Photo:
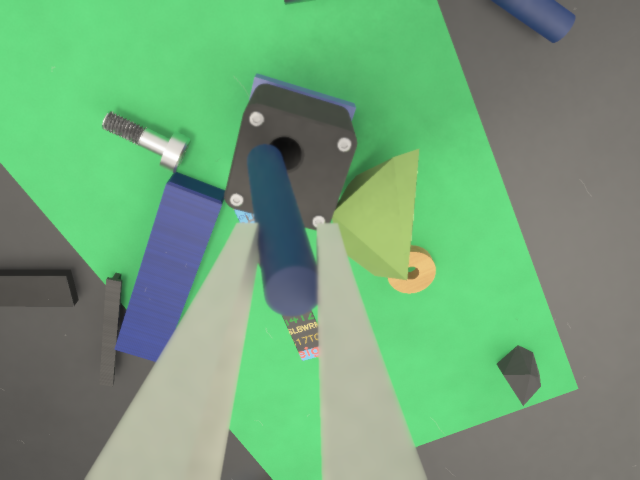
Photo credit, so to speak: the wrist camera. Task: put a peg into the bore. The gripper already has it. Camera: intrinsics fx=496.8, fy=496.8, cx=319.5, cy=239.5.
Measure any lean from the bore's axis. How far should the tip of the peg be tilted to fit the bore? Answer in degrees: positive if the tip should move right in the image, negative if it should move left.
+9°
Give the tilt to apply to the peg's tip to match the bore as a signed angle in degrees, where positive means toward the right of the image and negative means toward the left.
+9°
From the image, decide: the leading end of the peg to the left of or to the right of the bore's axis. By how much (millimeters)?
Left, 7 mm
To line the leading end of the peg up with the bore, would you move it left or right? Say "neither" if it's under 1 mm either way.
Right
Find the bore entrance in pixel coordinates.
x=284, y=154
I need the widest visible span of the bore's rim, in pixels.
35 px
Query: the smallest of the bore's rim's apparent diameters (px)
34 px
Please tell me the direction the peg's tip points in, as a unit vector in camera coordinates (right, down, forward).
[-0.17, -0.47, 0.86]
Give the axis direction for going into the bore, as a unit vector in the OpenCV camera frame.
[-0.02, -0.46, 0.89]
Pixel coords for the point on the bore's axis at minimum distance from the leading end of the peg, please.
x=283, y=162
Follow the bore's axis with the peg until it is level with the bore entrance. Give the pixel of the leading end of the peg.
x=266, y=153
